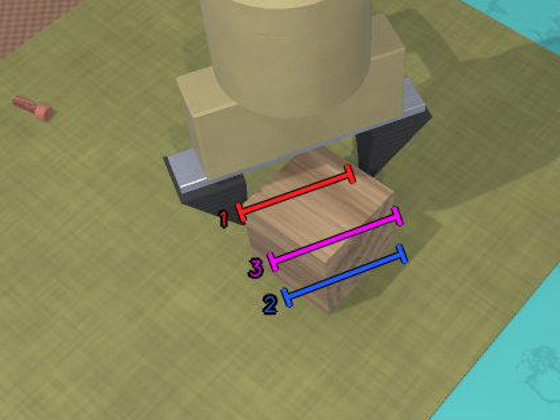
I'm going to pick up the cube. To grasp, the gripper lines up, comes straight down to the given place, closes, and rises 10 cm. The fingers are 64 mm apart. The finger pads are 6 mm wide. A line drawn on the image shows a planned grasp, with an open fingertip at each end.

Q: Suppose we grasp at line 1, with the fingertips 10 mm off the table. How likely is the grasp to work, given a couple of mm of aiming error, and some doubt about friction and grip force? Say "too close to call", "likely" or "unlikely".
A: unlikely
